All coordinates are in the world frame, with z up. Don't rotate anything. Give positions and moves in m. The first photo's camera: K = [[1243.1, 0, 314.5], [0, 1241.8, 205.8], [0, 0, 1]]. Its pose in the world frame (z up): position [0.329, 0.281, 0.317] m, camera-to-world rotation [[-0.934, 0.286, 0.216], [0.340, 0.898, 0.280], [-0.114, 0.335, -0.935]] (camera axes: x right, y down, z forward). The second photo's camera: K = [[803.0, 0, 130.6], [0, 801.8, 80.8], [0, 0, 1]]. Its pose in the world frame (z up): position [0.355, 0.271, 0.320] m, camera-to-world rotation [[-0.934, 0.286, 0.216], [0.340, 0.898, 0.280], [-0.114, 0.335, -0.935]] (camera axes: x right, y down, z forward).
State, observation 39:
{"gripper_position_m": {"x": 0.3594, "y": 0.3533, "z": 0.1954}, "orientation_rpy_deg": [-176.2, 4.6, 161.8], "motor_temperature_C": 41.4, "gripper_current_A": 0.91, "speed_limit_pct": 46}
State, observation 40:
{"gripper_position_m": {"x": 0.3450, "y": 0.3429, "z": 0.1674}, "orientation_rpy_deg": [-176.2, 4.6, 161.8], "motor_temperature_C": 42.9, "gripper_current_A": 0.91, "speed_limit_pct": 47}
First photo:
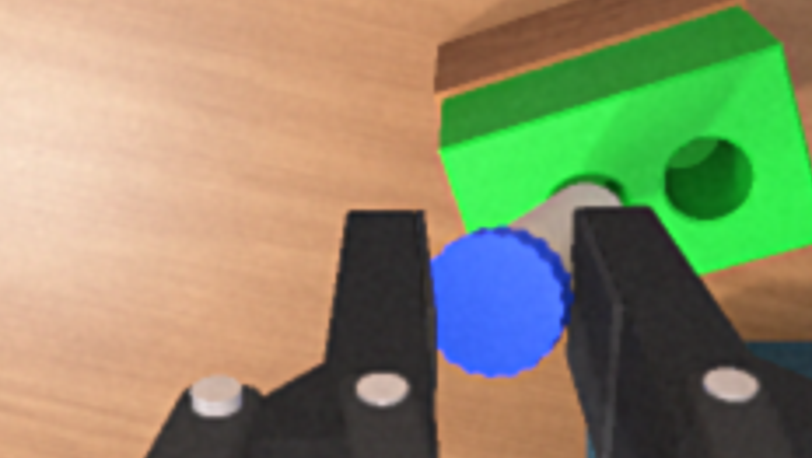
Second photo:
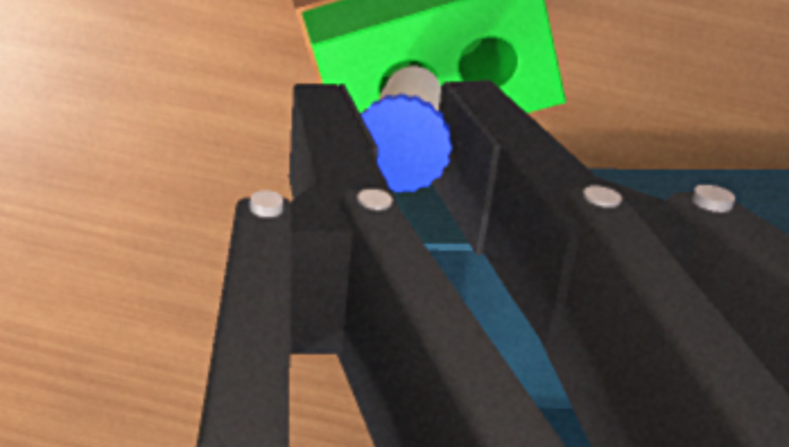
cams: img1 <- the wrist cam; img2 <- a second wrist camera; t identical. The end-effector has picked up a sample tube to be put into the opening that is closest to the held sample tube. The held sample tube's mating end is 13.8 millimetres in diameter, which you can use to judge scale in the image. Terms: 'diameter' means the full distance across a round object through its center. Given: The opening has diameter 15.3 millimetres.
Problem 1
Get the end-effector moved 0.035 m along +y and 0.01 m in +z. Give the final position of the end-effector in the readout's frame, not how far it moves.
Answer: {"x": 0.3450, "y": 0.3779, "z": 0.1774}
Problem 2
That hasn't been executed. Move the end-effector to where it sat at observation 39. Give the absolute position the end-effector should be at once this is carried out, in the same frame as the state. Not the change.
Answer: {"x": 0.3594, "y": 0.3533, "z": 0.1954}
